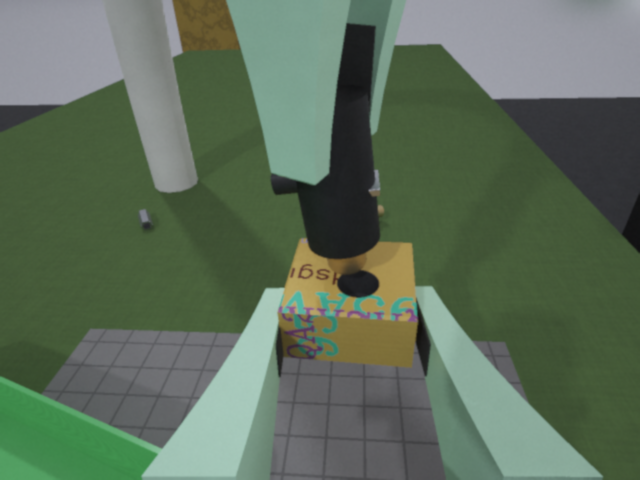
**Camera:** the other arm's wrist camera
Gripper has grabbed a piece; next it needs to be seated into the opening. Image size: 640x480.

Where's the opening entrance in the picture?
[358, 283]

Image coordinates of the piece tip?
[347, 263]

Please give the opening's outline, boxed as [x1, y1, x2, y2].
[337, 270, 378, 297]

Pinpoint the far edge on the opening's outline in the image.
[357, 270]

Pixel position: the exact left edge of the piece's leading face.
[330, 265]

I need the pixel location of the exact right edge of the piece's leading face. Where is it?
[365, 262]

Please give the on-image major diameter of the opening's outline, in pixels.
41 px

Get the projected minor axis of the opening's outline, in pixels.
27 px

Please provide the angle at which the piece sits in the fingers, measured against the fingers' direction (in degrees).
10°

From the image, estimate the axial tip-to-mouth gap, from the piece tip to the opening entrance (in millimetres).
3 mm

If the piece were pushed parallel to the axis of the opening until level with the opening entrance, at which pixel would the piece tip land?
[347, 271]

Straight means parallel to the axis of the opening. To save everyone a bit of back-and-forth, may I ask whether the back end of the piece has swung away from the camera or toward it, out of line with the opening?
Away

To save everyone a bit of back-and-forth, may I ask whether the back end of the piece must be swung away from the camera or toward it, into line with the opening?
Toward

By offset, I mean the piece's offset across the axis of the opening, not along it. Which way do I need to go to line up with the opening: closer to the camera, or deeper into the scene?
Closer to the camera.

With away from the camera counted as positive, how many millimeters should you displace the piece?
-6 mm

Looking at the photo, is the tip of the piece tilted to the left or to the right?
To the right.

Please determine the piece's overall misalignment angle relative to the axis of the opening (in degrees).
7°
